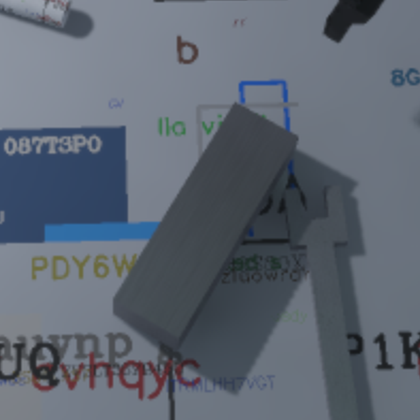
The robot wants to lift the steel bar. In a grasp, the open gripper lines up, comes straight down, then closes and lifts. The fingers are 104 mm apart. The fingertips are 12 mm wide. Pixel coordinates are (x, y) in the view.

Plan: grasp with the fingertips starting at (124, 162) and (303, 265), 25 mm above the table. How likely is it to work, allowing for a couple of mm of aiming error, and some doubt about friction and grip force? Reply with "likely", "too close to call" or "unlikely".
too close to call
